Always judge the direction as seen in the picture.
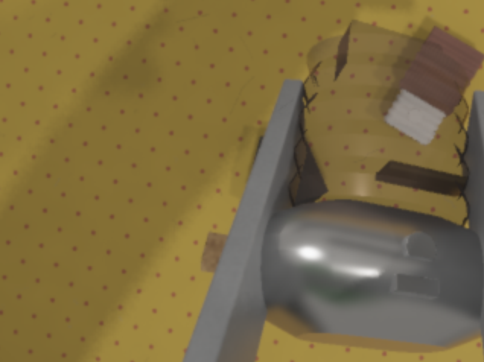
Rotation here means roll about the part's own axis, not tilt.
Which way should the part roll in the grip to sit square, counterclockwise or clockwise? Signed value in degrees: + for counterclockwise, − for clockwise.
21
